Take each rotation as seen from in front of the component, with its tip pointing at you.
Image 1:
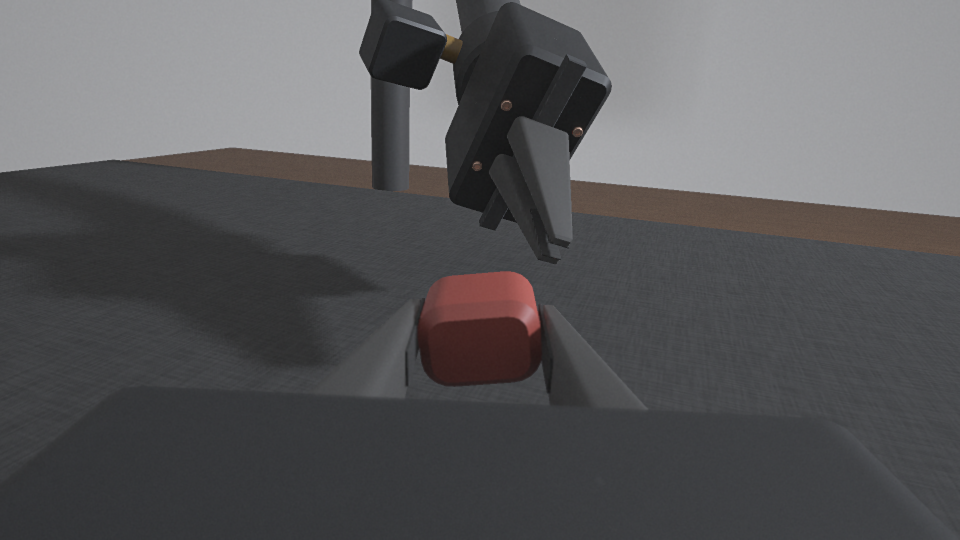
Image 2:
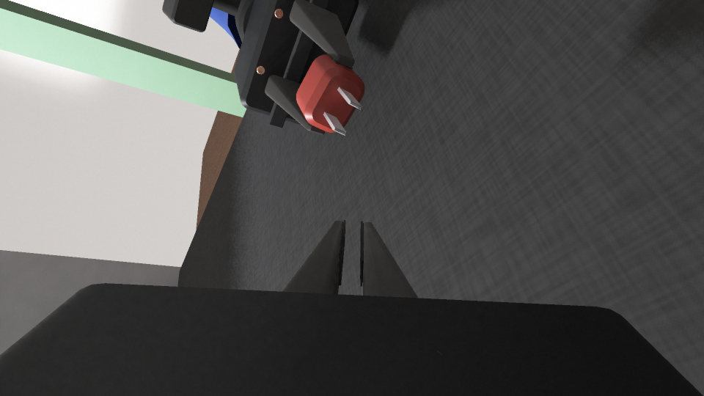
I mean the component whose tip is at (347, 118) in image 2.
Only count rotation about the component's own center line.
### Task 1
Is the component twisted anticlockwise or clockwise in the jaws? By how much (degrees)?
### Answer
Clockwise, 8°
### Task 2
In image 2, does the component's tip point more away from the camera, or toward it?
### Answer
Toward
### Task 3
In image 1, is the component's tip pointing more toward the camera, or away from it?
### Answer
Away
